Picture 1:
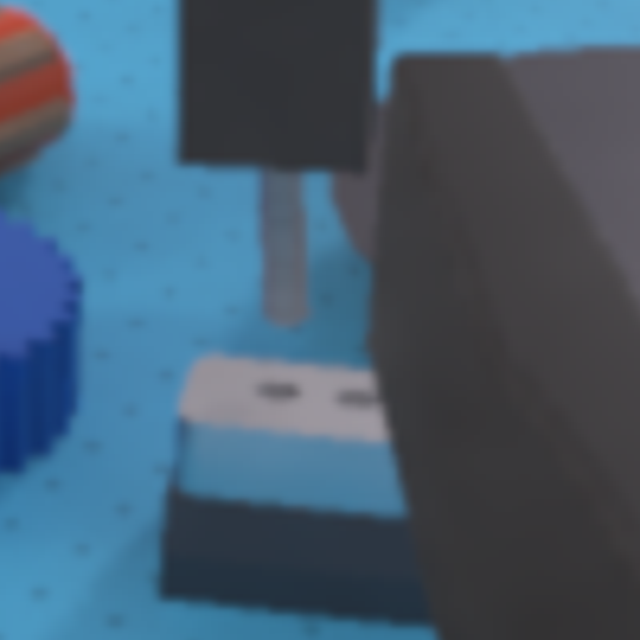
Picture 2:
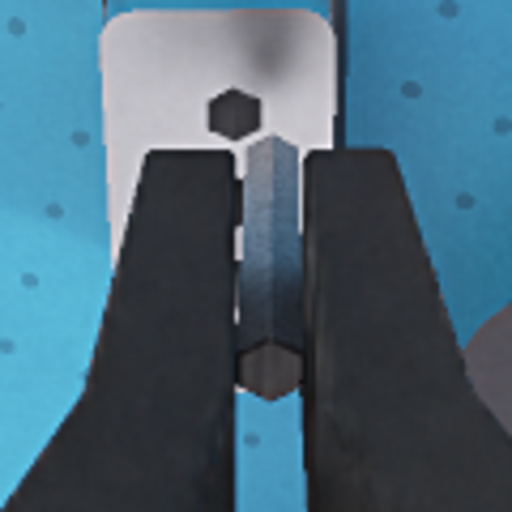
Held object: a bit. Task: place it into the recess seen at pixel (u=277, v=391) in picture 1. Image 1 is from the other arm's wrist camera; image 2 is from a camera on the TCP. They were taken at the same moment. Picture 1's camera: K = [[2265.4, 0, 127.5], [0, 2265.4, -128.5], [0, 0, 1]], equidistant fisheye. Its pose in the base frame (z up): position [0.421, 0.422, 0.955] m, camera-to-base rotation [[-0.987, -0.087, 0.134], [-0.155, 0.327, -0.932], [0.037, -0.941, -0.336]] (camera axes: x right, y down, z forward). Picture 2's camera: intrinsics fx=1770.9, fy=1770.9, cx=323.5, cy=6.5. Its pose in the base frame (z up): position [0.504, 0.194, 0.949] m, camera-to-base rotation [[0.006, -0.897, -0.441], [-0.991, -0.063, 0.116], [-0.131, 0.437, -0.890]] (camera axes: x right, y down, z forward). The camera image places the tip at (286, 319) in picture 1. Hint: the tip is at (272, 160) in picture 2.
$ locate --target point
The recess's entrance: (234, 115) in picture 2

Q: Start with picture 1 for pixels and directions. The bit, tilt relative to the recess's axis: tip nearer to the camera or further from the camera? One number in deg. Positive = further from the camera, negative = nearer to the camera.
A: 1

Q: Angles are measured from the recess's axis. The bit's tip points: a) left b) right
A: b

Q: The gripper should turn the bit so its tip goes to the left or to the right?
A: So the tip goes to the left.

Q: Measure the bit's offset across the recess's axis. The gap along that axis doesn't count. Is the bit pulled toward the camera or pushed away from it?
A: pushed

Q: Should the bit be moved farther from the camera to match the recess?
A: No
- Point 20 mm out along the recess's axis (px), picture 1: (293, 213)
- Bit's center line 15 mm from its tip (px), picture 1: (281, 186)
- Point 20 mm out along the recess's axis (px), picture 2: (234, 252)
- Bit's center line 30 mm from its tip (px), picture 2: (270, 359)
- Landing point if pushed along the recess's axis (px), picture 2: (270, 115)
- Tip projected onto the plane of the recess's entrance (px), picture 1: (280, 380)

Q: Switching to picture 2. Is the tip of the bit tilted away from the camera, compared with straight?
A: Yes

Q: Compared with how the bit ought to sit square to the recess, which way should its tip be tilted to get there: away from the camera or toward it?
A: Toward it
